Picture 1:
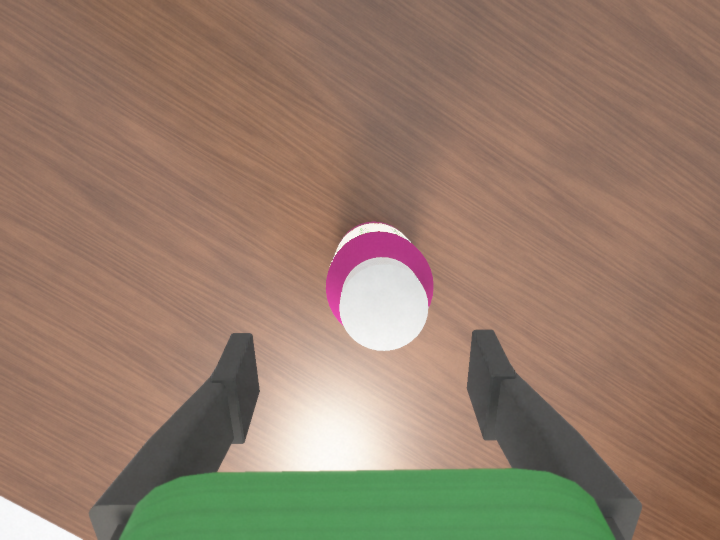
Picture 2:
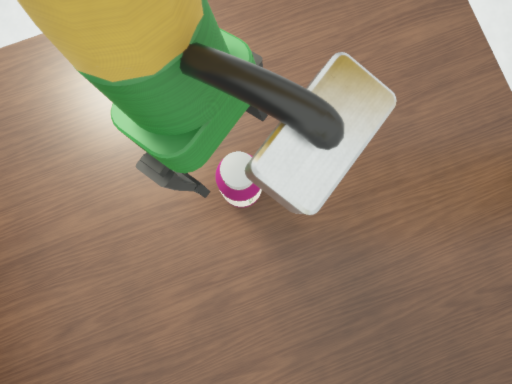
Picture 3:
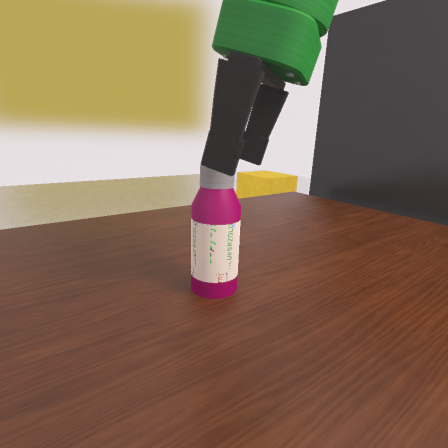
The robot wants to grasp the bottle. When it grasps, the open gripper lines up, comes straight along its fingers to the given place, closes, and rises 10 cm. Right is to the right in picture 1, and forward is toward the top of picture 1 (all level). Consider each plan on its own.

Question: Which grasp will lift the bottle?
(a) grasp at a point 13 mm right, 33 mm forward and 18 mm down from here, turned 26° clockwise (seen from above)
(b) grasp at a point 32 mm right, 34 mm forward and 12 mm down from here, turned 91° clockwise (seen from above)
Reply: (a)
